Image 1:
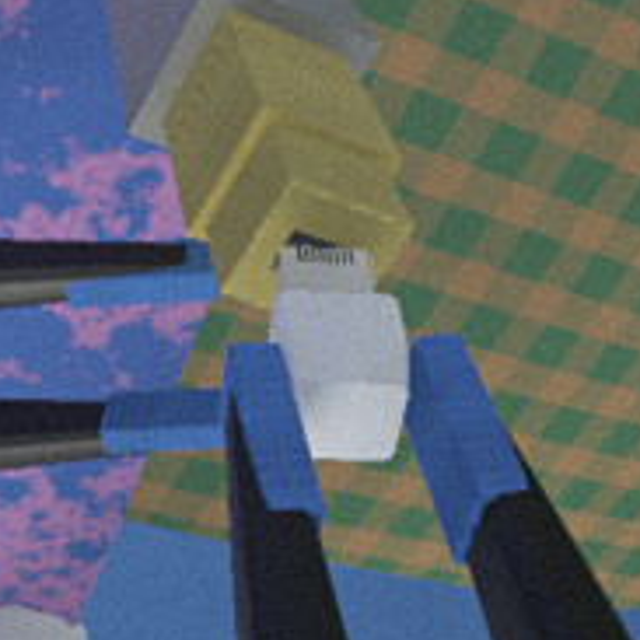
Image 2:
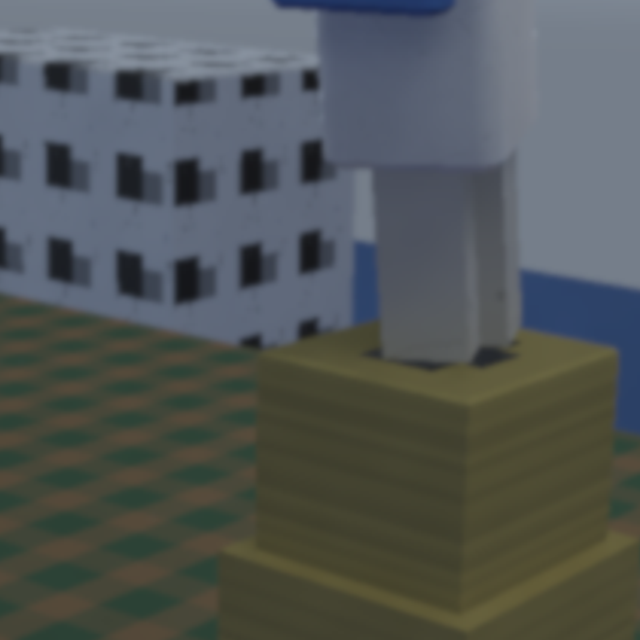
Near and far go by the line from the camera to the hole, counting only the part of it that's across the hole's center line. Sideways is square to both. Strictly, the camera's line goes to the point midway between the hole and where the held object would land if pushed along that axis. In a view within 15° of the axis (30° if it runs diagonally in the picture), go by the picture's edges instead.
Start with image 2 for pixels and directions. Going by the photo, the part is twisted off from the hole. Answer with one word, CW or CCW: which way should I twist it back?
CW

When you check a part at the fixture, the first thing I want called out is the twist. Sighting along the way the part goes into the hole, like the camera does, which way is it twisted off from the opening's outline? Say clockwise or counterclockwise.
counterclockwise

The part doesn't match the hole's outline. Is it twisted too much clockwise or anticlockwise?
anticlockwise

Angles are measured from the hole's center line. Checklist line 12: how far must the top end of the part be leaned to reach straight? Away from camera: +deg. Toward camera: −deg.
7°

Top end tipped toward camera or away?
toward

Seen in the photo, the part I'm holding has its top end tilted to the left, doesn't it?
Yes

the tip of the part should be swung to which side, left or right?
left

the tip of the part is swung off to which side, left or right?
right
